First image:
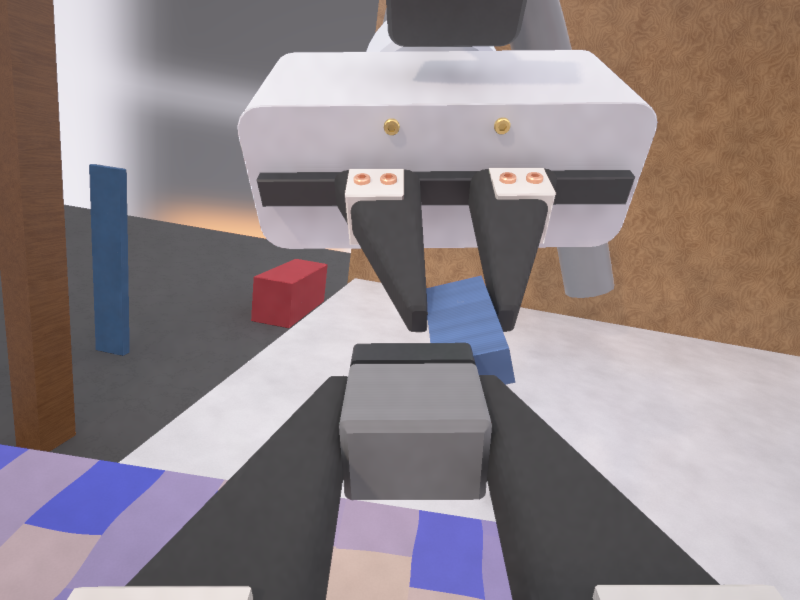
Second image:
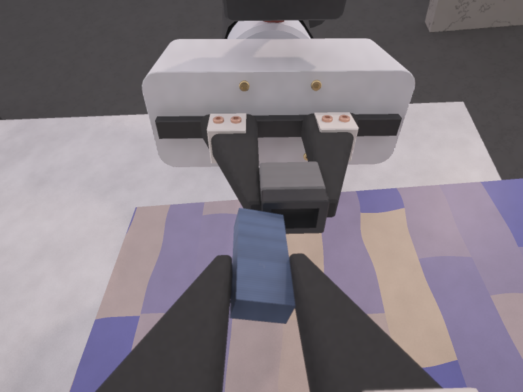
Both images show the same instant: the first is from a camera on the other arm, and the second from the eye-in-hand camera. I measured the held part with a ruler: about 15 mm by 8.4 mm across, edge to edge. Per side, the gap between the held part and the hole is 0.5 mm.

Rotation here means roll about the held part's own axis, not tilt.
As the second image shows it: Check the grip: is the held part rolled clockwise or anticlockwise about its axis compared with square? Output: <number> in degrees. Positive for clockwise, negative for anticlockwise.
14
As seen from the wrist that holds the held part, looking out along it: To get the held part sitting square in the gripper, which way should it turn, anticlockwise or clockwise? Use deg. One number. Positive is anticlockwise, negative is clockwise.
14
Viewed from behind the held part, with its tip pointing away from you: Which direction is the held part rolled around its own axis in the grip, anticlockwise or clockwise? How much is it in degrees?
14° clockwise
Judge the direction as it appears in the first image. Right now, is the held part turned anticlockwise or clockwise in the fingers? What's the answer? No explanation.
anticlockwise
